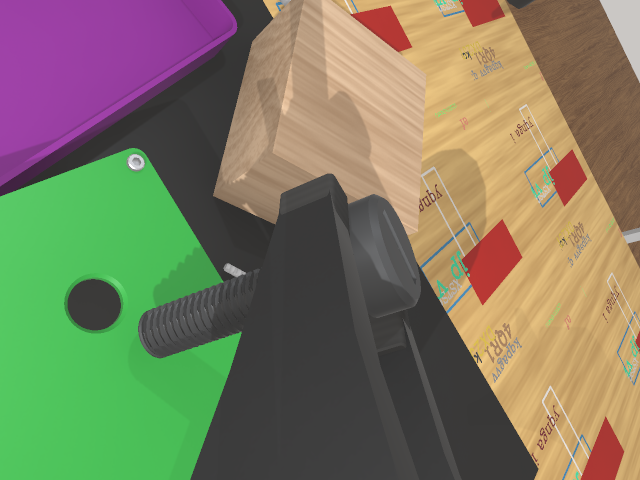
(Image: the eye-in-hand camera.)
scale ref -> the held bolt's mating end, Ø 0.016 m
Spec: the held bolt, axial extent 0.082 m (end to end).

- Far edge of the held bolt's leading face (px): (169, 325)
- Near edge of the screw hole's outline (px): (70, 314)
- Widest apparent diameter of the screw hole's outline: 56 px
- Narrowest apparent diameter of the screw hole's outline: 53 px
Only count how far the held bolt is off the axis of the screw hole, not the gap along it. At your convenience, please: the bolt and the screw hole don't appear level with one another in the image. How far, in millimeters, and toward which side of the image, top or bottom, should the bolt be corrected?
Toward the top, 16.4 mm
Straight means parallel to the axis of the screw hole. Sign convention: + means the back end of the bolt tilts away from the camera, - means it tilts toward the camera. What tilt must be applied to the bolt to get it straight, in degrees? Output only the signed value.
-27
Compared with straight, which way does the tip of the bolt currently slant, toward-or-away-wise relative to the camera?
Toward the camera
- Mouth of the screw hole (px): (97, 302)
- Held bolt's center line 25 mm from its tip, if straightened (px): (190, 321)
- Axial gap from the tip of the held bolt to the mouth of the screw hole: 8.2 mm
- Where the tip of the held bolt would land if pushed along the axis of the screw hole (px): (146, 337)
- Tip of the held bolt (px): (155, 333)
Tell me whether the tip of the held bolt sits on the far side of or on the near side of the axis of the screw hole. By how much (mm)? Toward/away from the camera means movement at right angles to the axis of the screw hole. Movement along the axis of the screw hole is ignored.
9.0 mm to the far side
